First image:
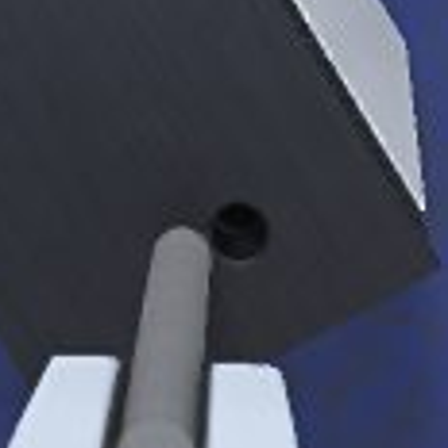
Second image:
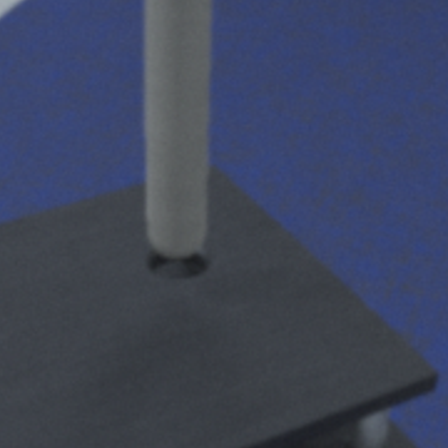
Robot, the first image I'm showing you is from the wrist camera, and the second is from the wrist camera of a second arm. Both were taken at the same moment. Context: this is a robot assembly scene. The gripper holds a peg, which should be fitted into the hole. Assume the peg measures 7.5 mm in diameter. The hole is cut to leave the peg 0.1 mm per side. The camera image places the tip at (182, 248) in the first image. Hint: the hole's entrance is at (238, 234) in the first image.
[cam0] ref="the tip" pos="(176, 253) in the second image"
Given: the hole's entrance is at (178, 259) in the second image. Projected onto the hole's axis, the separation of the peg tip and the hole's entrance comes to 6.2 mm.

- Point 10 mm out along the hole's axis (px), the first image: (238, 257)
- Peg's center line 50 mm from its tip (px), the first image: (163, 401)
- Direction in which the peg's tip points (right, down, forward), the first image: [0.09, -0.08, 0.99]
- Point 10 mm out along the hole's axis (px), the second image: (178, 198)
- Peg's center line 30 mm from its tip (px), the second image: (177, 40)
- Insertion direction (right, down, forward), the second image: [-0.04, 0.70, 0.71]
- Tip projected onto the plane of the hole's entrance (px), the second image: (176, 291)
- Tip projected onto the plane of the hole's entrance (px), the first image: (184, 233)
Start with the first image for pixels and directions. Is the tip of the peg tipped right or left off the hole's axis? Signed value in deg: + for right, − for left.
0
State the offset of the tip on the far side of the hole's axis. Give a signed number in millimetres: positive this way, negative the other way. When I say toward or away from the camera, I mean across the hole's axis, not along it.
0.7
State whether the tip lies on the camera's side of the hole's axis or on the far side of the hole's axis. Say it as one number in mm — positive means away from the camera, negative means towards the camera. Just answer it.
0.7
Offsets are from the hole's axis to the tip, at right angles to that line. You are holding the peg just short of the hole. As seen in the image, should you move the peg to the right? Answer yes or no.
Yes
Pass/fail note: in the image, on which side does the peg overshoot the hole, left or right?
Left
